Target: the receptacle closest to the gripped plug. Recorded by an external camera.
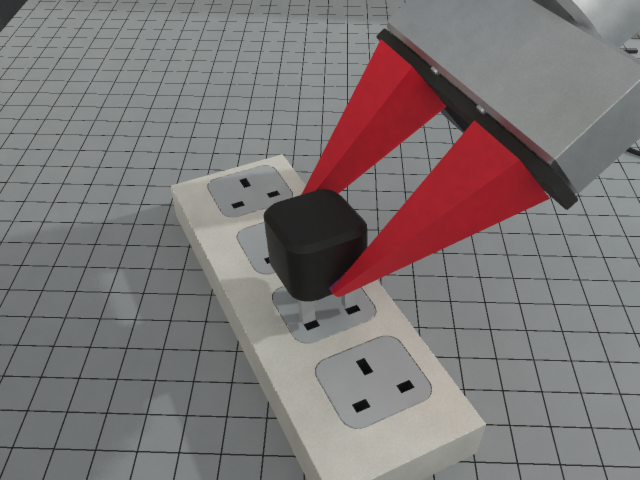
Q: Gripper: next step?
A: Tilt the gripped plug's top 4 deg right and 6 deg towards the camera, pivoting on its tip. Shift the gripped plug 1.5 mm right and 0.6 mm away from the camera. Then slide it straight in.
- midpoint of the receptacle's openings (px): (323, 303)
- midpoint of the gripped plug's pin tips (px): (320, 300)
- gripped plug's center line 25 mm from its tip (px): (317, 260)
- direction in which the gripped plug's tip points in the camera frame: [0.06, 0.80, 0.60]
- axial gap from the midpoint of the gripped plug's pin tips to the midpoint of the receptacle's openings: 2.9 mm
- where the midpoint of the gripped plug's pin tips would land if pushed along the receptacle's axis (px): (320, 304)
